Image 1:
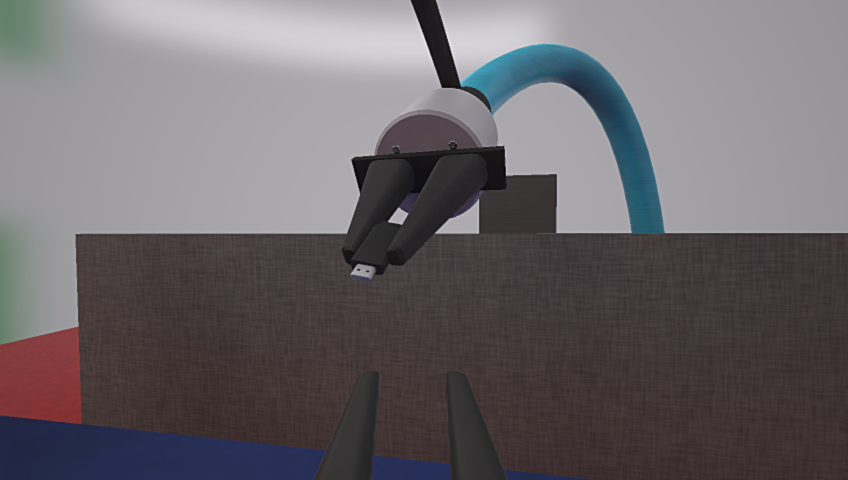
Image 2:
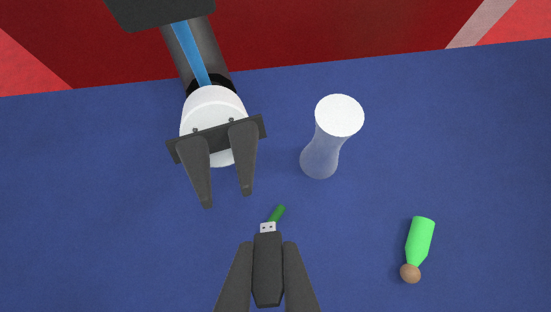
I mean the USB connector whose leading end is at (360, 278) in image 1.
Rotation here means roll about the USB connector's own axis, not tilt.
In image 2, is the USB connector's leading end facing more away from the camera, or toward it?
Away

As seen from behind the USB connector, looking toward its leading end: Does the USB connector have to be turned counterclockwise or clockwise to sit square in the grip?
Clockwise

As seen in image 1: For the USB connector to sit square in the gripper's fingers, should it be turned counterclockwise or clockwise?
Counterclockwise

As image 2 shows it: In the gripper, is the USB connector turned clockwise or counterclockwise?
Counterclockwise
